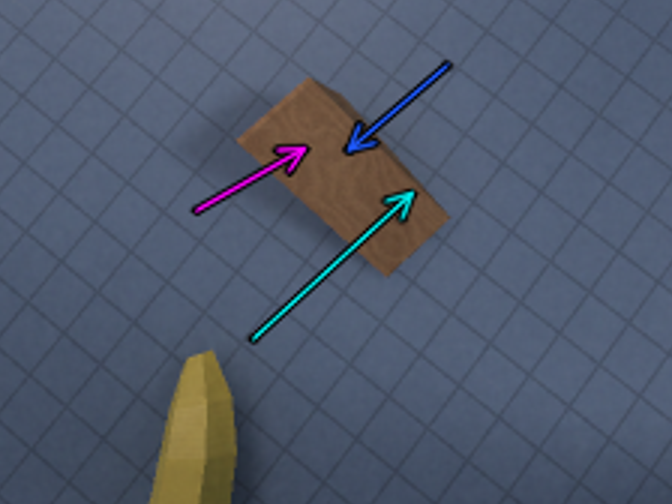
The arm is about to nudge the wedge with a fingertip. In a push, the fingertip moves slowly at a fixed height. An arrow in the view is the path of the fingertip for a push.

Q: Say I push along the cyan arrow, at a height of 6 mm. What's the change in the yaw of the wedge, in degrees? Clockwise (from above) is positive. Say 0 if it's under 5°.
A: -49
